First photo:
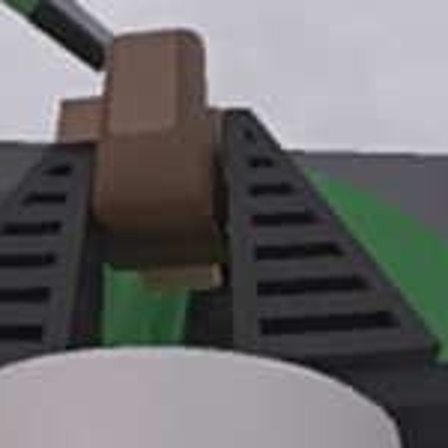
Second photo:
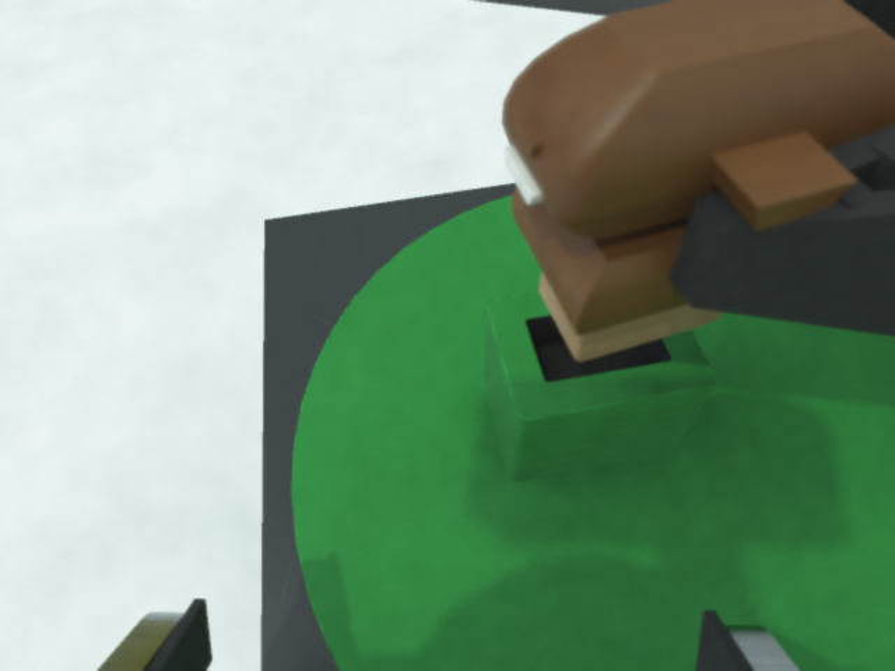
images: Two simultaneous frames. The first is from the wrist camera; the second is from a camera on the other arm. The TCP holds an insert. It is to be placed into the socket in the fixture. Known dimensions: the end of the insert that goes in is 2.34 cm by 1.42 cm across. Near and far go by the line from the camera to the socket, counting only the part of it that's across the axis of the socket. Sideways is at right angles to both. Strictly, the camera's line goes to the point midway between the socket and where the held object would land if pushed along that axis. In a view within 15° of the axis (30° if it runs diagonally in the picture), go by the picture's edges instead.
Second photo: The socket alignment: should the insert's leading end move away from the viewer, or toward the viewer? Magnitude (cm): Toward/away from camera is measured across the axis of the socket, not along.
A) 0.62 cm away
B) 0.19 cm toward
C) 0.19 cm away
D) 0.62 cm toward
A
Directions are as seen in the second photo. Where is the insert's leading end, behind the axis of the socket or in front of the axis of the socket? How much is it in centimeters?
In front, 0.62 cm
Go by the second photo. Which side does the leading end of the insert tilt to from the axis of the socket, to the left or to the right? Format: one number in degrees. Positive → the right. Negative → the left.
-1.3
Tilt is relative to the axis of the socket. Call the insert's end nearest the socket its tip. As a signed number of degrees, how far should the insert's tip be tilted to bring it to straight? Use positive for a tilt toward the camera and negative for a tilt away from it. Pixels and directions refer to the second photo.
+1.5°
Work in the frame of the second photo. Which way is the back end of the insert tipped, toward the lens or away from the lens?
Toward the lens
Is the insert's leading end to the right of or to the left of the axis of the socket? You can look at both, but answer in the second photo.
Right
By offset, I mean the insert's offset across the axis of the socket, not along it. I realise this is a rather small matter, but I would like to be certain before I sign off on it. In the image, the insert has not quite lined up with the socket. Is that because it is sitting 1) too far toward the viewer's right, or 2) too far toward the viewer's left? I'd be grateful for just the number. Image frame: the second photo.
1
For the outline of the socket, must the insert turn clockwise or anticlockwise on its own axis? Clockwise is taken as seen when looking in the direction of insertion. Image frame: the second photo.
Clockwise
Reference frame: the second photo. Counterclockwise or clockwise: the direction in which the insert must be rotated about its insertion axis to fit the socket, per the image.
clockwise
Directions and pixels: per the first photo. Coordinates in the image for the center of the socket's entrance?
[221, 297]
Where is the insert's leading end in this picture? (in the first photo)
[181, 242]
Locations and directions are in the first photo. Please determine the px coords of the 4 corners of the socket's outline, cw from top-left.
[194, 250], [260, 253], [251, 349], [180, 344]
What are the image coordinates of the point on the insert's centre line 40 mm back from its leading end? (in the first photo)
[147, 95]
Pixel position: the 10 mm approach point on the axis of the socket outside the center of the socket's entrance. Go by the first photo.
[218, 271]
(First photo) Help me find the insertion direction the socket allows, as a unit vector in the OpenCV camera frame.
[0.08, 0.70, 0.71]
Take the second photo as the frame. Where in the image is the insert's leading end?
[625, 307]
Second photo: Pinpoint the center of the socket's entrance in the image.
[596, 339]
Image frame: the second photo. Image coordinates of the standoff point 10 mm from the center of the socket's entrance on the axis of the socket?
[606, 305]
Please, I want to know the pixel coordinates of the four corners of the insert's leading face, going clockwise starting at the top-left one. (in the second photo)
[540, 292], [667, 257], [713, 322], [577, 363]
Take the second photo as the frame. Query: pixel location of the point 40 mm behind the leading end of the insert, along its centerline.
[722, 56]
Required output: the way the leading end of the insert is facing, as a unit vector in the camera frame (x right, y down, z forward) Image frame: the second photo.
[0.02, 0.56, 0.83]
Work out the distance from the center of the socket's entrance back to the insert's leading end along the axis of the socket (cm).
1.80 cm
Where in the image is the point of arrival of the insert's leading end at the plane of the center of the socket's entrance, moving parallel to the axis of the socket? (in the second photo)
[603, 370]
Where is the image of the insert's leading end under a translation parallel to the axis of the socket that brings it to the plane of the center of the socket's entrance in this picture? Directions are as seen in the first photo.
[190, 292]
